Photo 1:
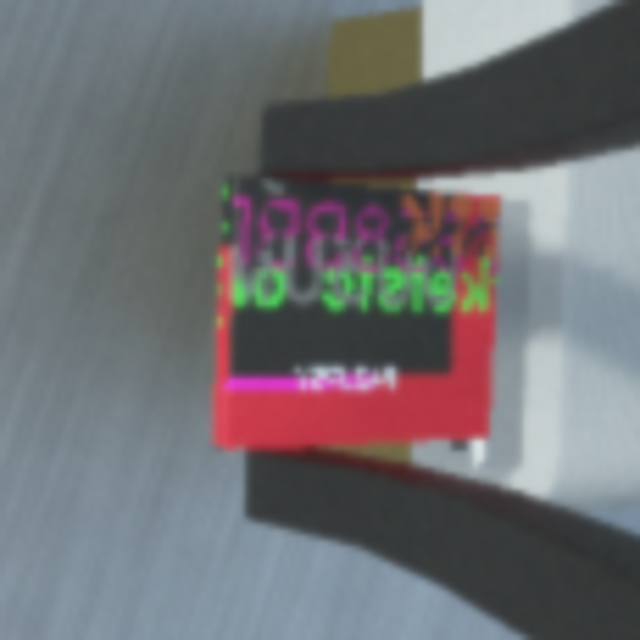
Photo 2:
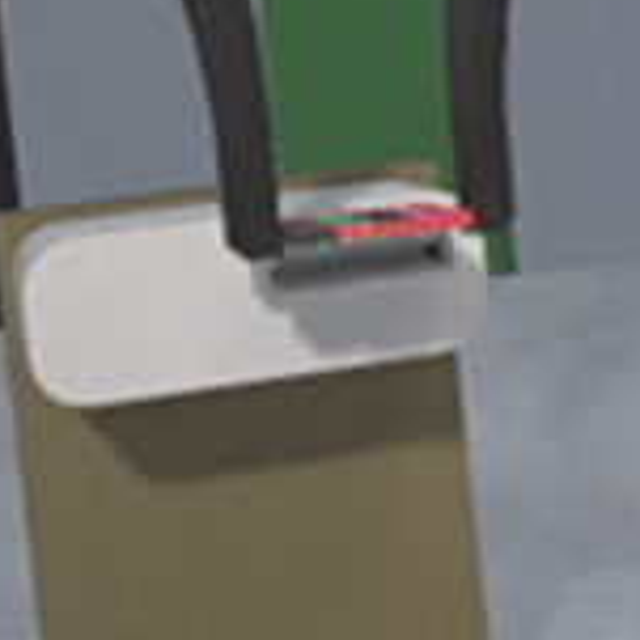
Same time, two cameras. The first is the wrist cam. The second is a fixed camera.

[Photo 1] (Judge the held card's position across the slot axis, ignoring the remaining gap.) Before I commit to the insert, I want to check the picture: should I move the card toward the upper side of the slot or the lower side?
Move it toward the lower side in the picture.
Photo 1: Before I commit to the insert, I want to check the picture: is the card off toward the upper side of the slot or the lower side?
It's off toward the upper side in the picture.
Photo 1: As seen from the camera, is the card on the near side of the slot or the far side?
near
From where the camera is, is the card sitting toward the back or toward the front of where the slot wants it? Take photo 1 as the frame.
front
